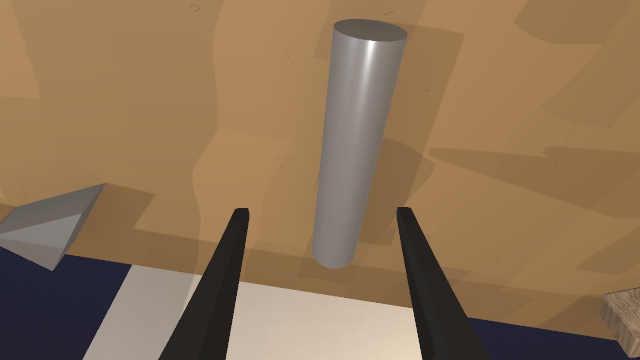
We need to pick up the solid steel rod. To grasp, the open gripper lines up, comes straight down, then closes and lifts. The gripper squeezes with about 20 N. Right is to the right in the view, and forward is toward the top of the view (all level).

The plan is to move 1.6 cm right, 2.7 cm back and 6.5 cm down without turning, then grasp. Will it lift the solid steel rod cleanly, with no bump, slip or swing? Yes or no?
Yes
